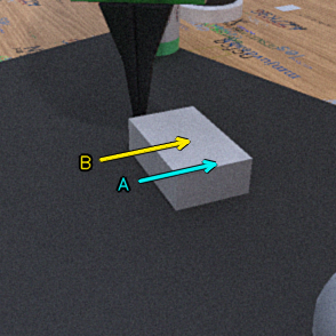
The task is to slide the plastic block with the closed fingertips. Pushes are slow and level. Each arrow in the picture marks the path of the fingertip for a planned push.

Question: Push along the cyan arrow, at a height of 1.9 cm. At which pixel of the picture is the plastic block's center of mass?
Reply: [185, 153]

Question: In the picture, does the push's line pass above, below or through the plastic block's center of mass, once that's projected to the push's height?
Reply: Below it

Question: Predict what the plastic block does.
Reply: It slides, and turns counterclockwise by about 35° (seen from above).
